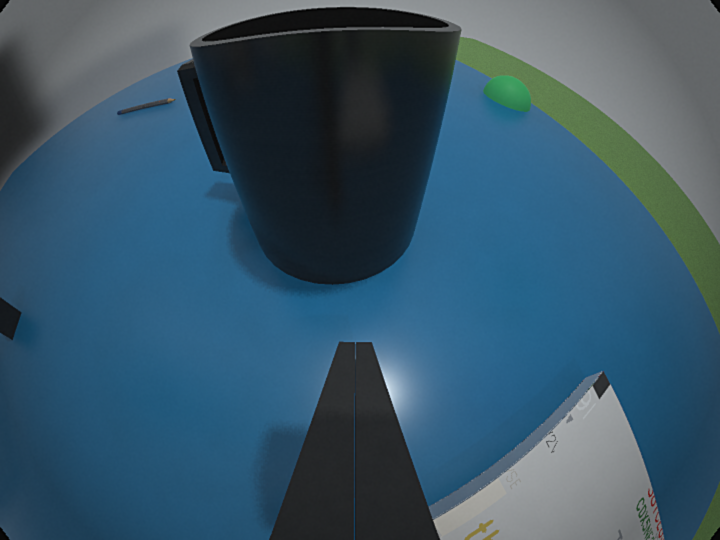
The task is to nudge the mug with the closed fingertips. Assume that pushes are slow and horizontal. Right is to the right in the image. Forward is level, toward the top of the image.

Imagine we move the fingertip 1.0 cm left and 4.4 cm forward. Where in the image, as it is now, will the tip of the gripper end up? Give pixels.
(332, 245)

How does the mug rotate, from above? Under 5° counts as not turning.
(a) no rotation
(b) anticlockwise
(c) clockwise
a

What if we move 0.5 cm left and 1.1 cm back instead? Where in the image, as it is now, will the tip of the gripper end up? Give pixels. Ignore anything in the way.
(338, 389)

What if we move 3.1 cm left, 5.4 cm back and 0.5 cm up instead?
(247, 514)

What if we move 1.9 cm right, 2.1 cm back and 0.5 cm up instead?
(420, 416)
